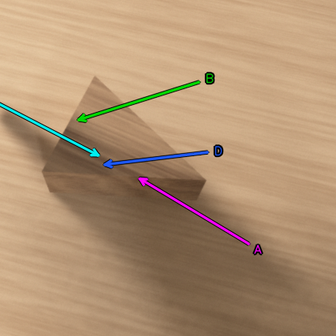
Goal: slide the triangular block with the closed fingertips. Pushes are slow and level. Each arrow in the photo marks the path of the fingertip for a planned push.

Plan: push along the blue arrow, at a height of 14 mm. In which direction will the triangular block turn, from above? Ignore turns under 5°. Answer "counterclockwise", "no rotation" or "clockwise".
clockwise
